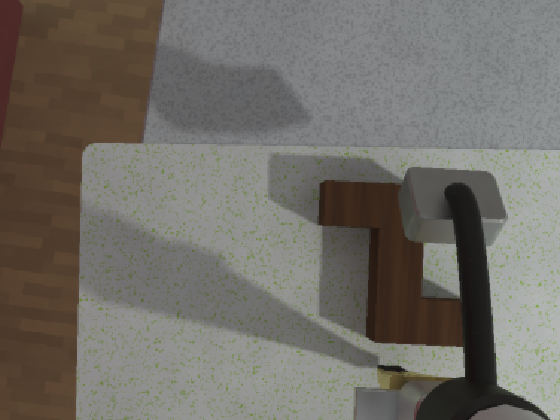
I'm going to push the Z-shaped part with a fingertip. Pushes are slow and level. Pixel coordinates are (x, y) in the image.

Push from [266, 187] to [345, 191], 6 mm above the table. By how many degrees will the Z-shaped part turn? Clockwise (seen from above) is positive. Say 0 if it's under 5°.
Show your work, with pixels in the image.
In the image, it goes mostly right.
The center of mass is at [395, 262].
The push's line passes above the center of mass.
Pushing right, above the center of mass, turns it clockwise.
Answer: 13
